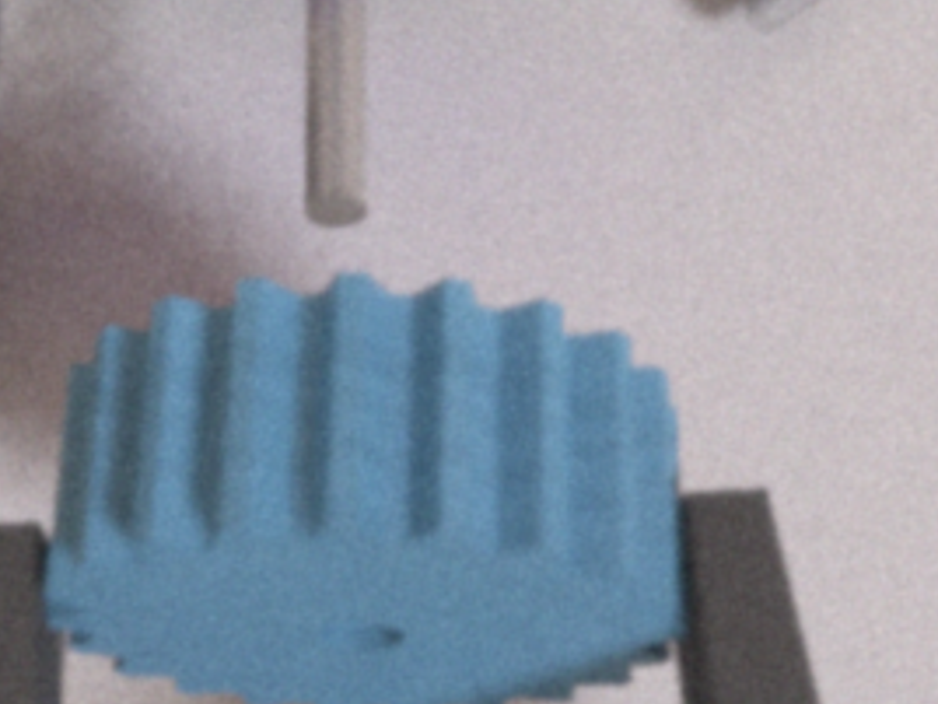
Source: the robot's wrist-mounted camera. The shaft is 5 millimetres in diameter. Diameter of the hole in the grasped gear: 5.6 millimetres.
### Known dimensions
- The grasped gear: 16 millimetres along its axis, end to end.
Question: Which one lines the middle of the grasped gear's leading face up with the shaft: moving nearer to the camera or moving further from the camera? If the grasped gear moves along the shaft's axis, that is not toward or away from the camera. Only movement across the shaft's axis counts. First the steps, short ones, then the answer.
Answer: Leading end at (370, 417), shaft at (336, 211)
Gap along the axis ≈ 21.4 mm
Pushed straight on, it lands at (368, 151)
Its miss has a component of 59.6 px nearer to the camera
Scale that way ≈ 7.12 px/mm
Offset = 59.6 / 7.12 = 8.4 mm
So: Further
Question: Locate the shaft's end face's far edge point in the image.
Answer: (336, 228)
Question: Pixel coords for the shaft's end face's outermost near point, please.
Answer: (335, 194)
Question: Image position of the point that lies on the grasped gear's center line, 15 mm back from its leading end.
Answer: (362, 626)
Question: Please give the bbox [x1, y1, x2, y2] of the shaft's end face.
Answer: [304, 194, 368, 227]
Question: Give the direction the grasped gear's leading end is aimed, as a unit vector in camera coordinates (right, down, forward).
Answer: [0.04, -0.92, 0.38]
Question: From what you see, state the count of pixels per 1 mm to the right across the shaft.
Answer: 12.9
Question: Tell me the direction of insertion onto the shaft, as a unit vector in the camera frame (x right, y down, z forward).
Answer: [0.00, -0.92, 0.39]
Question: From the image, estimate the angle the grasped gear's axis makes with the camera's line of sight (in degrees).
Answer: 66°
